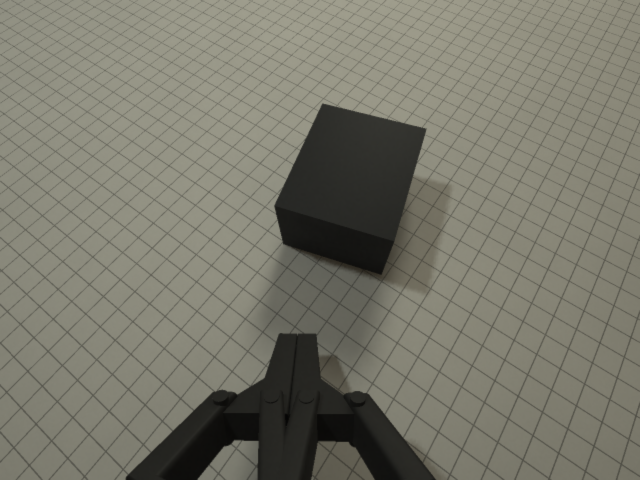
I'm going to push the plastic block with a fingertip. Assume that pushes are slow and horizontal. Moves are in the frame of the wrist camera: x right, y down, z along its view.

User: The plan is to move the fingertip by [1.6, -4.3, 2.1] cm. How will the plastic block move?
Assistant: It slides along with almost no turn.

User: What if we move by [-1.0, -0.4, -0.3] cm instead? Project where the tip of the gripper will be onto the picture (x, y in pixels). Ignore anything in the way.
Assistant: [271, 337]

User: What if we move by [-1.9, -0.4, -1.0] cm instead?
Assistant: [244, 343]

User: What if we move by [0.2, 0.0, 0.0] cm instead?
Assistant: [302, 345]

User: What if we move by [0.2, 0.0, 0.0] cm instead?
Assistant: [304, 345]

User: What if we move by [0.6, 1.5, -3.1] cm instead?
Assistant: [310, 423]
